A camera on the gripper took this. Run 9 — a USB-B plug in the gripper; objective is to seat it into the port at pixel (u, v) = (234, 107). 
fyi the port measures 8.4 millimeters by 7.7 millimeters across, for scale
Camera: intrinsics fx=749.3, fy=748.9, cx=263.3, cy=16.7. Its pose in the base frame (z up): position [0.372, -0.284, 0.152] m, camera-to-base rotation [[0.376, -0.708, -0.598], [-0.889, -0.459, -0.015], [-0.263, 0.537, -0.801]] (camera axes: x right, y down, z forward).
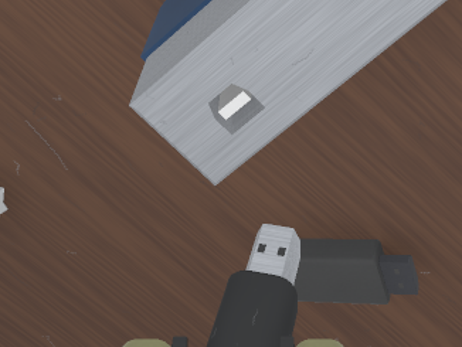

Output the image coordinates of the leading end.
(279, 238)
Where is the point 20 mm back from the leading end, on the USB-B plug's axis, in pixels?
(252, 335)
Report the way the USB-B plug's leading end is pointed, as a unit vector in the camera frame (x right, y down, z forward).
[0.23, -0.53, 0.81]
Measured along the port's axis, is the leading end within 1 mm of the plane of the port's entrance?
No
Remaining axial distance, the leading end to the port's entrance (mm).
9 mm
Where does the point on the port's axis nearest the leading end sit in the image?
(232, 132)
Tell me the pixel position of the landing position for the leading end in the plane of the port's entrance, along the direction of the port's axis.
(278, 209)
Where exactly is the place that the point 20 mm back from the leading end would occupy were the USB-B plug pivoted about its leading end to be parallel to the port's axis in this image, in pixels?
(281, 317)
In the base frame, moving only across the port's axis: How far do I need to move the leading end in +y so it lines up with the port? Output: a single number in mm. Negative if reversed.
+17
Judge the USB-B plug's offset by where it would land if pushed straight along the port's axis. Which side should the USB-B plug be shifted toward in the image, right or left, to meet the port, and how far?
Left, 9 mm
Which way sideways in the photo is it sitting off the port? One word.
right
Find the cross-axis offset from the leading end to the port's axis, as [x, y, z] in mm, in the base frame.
[15.8, 16.8, -3.0]
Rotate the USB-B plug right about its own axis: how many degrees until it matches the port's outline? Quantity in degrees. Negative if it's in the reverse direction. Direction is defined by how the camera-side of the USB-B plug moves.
-42
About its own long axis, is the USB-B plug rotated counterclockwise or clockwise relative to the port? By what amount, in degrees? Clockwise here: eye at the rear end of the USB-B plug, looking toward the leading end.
Clockwise, 42°
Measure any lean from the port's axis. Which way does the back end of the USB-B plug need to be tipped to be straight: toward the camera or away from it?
The back end needs to be tipped toward the camera.
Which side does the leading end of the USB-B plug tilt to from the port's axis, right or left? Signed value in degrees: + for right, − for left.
+13
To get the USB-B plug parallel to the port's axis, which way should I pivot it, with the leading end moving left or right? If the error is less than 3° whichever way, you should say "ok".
Left
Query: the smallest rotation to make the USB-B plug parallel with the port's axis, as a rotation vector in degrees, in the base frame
[7, 18, 0]
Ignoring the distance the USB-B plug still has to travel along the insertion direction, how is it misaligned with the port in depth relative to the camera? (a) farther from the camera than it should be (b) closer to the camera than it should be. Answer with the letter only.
a
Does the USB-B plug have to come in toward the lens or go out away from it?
in
